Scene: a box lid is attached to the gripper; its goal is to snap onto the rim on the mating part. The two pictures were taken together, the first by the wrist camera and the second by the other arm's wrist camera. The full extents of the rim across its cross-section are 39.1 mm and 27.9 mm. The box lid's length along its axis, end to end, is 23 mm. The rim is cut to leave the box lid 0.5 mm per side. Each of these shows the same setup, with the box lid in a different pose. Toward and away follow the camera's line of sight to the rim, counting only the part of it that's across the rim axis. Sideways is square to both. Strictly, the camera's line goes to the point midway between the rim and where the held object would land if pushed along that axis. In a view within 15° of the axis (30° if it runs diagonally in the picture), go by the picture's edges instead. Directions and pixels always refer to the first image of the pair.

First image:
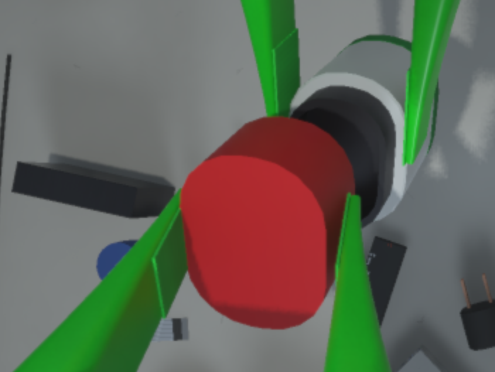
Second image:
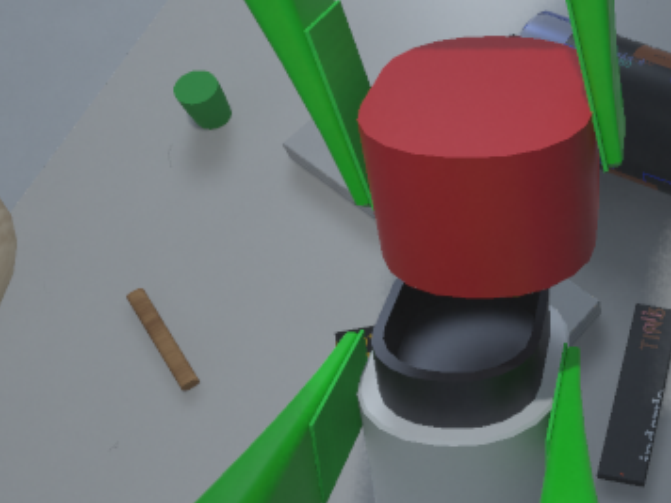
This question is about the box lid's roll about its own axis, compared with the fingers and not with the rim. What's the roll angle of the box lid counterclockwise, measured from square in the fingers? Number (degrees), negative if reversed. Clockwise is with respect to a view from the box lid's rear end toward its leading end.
-1
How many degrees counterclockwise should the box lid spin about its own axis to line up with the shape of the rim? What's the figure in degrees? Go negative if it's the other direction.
-1
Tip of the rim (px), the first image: (334, 167)

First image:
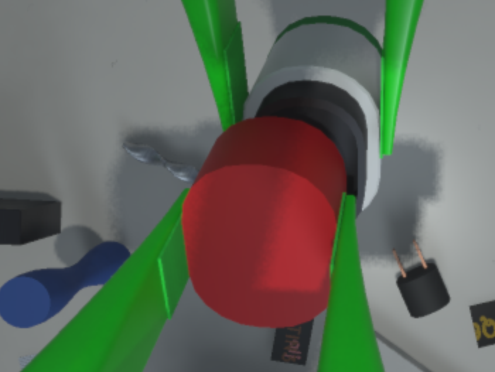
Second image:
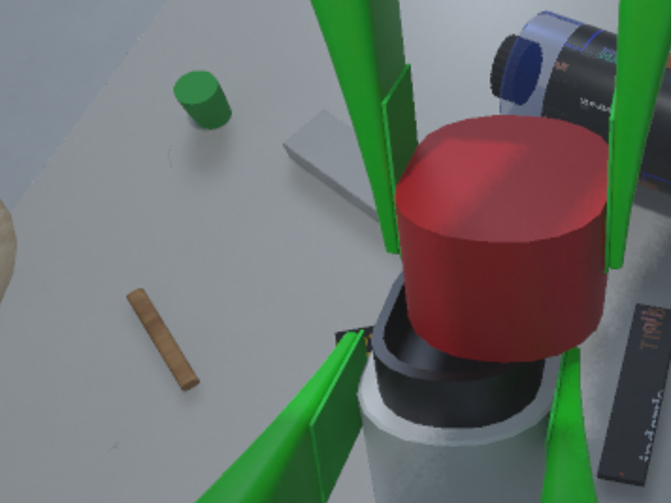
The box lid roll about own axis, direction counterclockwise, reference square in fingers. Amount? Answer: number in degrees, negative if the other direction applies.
0
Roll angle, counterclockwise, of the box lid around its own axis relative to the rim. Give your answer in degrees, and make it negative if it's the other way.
-1
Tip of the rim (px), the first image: (307, 170)

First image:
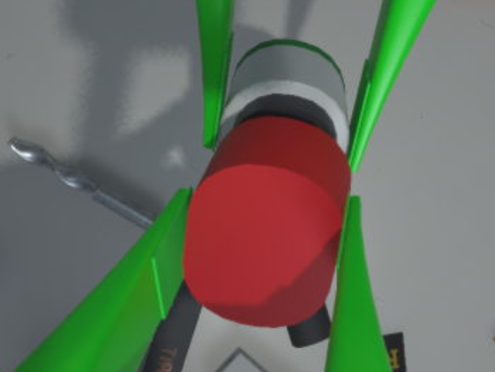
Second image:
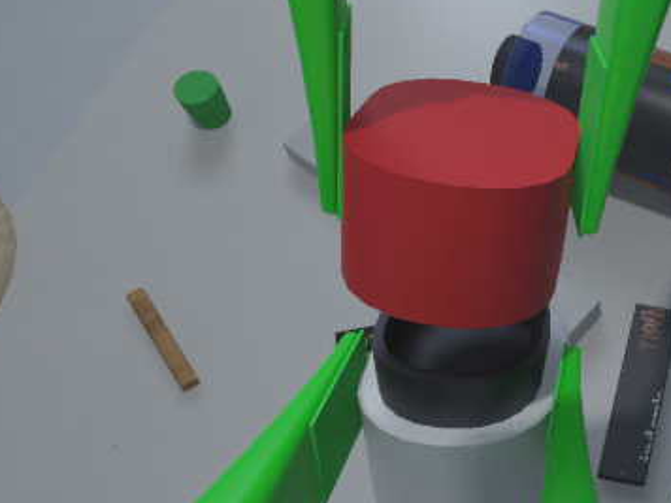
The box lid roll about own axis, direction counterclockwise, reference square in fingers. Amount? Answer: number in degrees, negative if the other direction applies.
-12
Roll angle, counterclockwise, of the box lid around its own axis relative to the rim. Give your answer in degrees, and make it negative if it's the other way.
0
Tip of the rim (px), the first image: (279, 177)

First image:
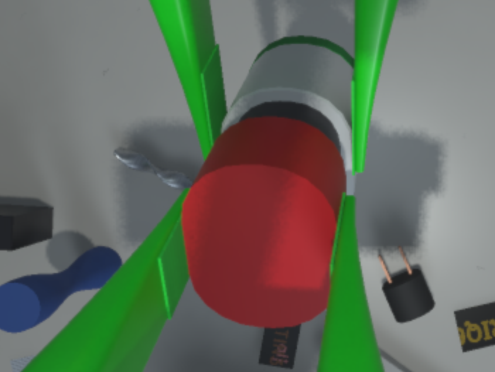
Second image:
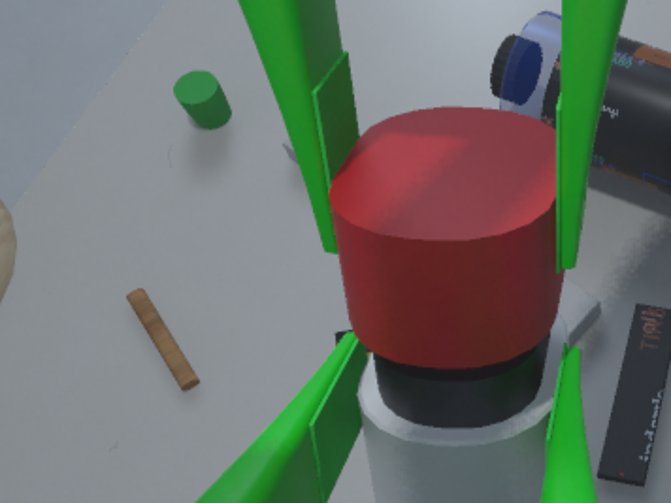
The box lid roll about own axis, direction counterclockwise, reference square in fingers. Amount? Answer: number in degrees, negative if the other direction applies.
0
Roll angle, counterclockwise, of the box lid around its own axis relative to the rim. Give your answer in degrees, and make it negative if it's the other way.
0
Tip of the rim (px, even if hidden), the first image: (282, 187)

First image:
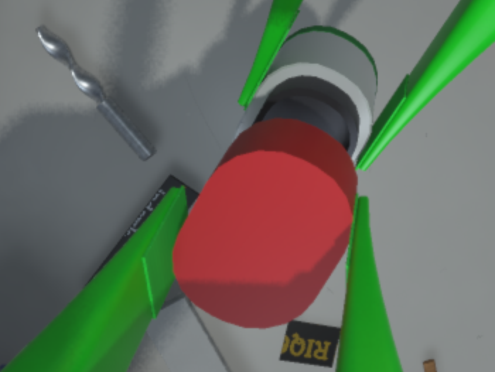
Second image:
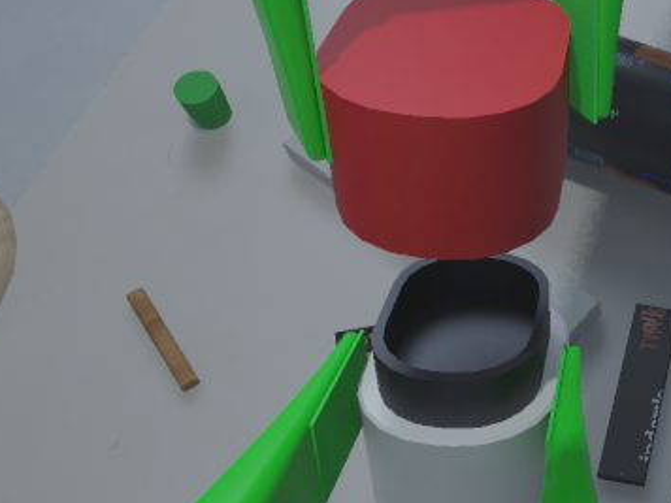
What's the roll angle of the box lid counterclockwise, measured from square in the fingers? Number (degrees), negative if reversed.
-29
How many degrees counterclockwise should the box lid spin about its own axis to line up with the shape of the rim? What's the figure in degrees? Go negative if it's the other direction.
0
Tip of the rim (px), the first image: (296, 152)

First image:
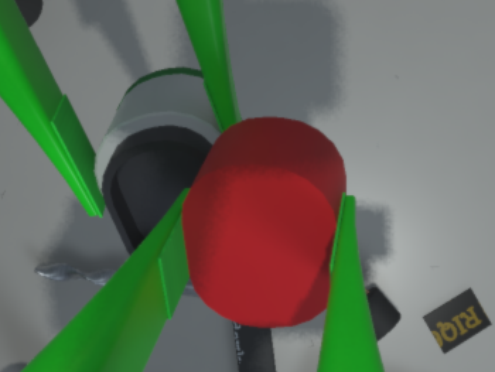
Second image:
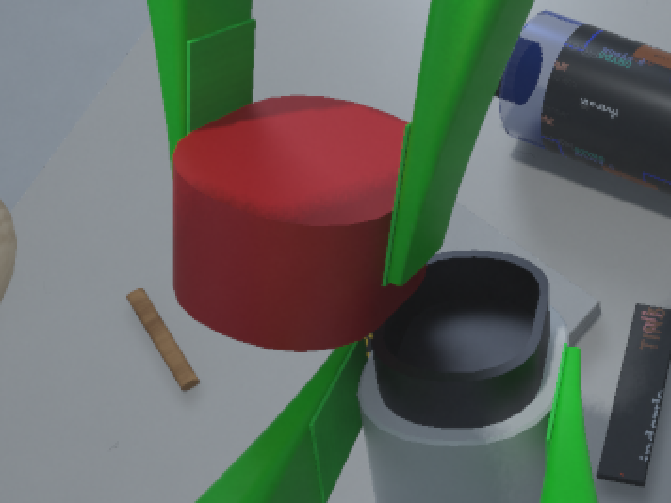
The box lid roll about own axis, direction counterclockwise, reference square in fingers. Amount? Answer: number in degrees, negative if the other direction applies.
0
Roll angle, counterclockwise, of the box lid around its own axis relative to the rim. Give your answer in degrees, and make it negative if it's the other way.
-14
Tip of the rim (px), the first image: (172, 212)
